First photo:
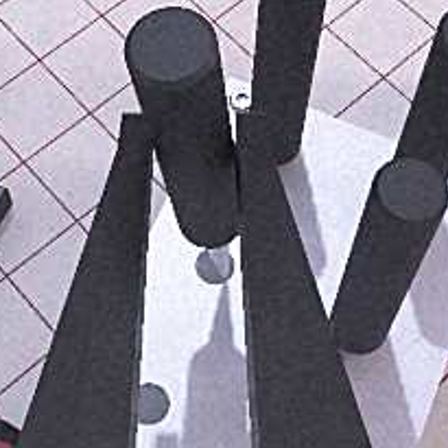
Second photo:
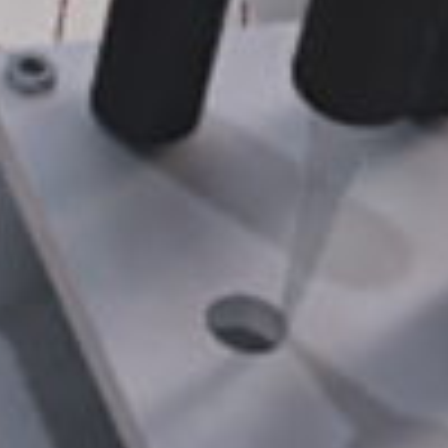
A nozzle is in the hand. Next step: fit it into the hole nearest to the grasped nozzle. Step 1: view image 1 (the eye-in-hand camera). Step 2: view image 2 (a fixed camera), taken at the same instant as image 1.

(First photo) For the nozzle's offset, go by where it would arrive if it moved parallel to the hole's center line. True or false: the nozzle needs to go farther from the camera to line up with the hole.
True

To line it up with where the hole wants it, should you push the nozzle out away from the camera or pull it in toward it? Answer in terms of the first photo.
Push out

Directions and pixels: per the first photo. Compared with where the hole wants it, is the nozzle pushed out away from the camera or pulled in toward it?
Pulled in

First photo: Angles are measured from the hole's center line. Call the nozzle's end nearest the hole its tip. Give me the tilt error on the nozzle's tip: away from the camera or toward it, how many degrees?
Away from the camera, 4.7°

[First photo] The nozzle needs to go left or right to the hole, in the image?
Left

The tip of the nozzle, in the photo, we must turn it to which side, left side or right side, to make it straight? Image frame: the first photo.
left

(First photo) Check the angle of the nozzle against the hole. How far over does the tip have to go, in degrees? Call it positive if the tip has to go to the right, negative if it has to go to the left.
-5.1°

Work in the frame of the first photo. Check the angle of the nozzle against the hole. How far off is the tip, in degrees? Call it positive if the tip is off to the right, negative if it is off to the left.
+5.1°
